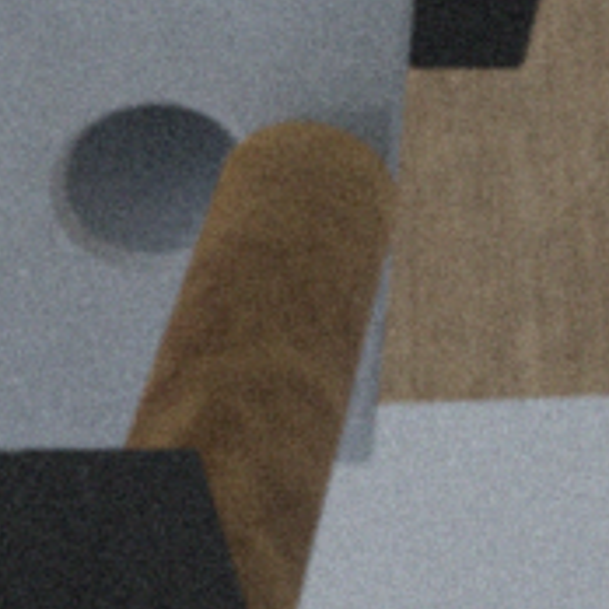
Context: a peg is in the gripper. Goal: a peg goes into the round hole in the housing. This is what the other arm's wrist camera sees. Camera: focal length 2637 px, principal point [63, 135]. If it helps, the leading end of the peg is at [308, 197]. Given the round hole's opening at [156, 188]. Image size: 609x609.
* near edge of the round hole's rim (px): [148, 111]
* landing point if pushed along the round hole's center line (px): [306, 182]
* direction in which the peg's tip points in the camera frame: [0.24, -0.52, 0.82]
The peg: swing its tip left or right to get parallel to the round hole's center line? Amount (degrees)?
left, 14°
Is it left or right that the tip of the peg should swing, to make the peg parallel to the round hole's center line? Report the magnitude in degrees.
left, 14°
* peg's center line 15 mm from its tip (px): [235, 433]
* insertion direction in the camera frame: [0.00, -0.57, 0.82]
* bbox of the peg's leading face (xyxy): [220, 120, 398, 272]
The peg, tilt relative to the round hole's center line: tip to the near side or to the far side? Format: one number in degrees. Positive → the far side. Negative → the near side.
4
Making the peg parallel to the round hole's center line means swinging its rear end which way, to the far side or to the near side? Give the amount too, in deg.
far side, 4°
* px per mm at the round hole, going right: 25.5
